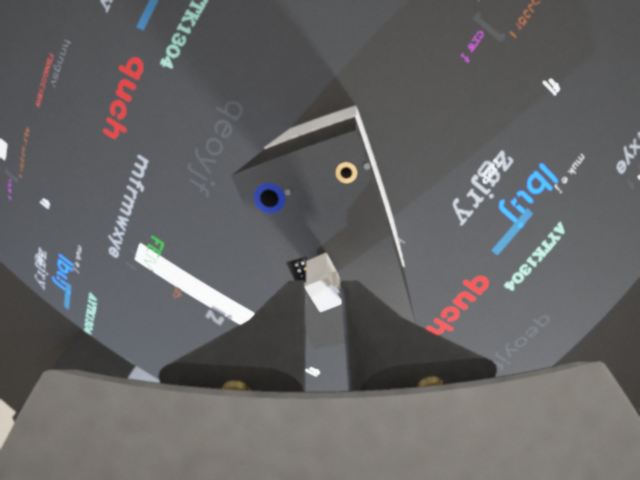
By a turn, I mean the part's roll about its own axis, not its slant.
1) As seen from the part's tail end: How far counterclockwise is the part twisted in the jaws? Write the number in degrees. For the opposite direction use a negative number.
26

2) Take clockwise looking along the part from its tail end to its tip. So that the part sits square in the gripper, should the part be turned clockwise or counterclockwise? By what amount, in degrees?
Clockwise, 26°
